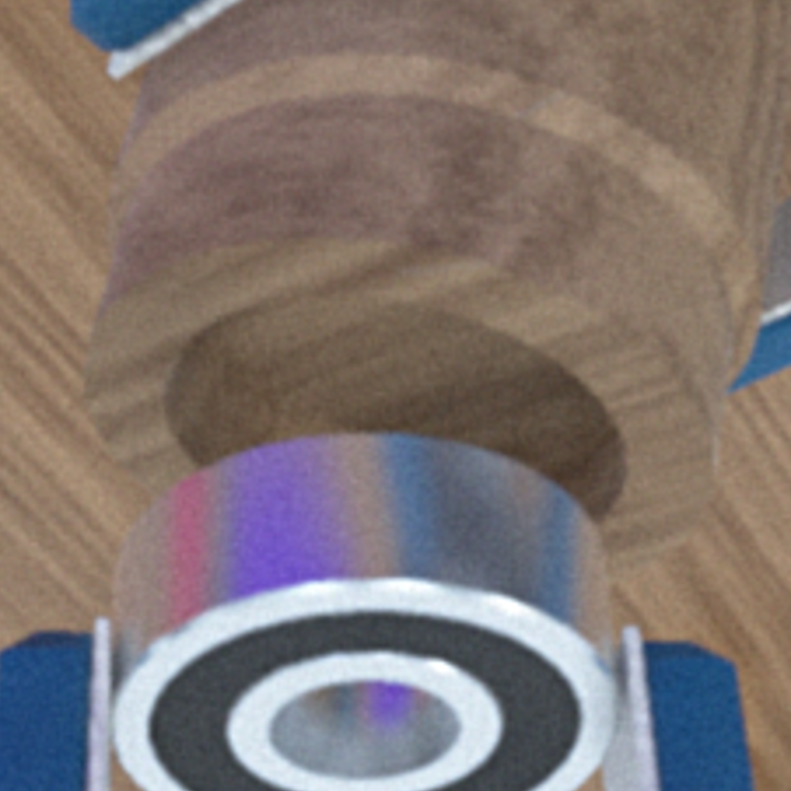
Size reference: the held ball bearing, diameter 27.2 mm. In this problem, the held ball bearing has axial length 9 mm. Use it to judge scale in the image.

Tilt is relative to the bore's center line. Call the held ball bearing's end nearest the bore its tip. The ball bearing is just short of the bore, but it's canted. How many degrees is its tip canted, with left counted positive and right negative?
+11.9°
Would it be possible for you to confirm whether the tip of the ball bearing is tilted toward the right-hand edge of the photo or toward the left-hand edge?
It is tilted toward the left-hand edge.
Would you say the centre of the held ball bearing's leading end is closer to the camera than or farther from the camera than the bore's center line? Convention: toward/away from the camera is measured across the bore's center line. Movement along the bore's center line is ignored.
Closer
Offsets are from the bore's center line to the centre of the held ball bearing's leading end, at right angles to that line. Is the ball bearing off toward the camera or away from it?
toward
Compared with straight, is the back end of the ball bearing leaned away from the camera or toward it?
Toward the camera
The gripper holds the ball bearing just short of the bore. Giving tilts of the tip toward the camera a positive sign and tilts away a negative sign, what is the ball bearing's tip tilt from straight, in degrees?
-6.0°
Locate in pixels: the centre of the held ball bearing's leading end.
x=358, y=584
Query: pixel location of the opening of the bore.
x=391, y=440
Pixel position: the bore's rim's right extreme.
x=622, y=490
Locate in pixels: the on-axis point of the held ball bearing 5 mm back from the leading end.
x=361, y=660
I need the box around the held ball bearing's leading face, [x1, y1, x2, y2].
[115, 434, 604, 713]
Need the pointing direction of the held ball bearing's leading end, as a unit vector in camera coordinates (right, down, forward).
[0.00, -0.79, 0.61]
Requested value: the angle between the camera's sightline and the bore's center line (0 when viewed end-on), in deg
57.1°
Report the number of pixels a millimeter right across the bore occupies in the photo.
16.7
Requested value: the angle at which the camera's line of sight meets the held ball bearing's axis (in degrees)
55.4°
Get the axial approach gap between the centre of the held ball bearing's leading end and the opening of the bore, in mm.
13 mm
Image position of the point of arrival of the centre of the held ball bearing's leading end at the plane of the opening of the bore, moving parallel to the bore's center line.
x=399, y=396
